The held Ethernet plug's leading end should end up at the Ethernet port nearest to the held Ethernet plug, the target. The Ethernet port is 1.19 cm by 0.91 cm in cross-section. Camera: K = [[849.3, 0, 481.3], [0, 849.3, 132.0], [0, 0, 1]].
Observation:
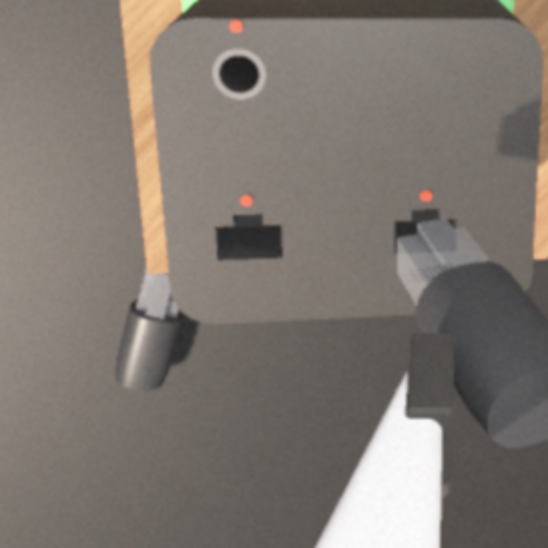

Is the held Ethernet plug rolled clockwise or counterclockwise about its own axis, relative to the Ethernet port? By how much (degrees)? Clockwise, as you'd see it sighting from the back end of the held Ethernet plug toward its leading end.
0.0°

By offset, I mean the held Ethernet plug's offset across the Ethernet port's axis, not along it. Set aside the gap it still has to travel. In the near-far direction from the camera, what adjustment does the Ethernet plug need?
Move it farther from the camera.

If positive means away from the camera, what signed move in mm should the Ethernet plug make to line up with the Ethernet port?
+7 mm
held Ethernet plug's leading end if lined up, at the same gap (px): (435, 285)
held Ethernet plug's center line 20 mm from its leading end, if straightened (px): (442, 309)

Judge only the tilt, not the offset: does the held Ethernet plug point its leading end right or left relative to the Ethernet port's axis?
left

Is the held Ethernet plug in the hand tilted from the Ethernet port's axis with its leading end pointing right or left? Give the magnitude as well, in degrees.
14.0° left
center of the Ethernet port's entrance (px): (425, 236)
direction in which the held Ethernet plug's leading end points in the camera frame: [-0.40, -0.39, 0.83]
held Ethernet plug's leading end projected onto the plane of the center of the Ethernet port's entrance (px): (421, 203)
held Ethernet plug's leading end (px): (430, 248)
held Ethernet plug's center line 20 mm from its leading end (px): (477, 317)

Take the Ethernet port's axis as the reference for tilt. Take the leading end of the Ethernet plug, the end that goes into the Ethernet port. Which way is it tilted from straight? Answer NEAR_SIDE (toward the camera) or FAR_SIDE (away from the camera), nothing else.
NEAR_SIDE
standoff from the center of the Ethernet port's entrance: 20 mm
